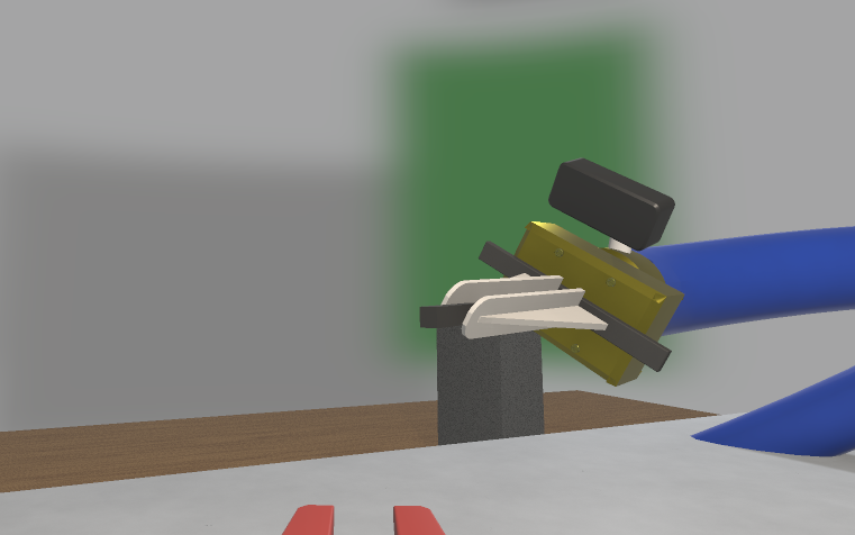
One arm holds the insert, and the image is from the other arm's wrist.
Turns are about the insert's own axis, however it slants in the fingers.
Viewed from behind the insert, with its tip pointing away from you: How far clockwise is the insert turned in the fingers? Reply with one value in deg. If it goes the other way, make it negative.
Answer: 31
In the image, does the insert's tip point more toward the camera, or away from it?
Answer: toward
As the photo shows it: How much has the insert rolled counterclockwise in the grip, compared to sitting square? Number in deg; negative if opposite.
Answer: 31
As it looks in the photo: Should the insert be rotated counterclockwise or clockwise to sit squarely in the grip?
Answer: clockwise
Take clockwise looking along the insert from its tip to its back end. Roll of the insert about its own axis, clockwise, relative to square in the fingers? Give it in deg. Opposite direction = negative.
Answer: -31
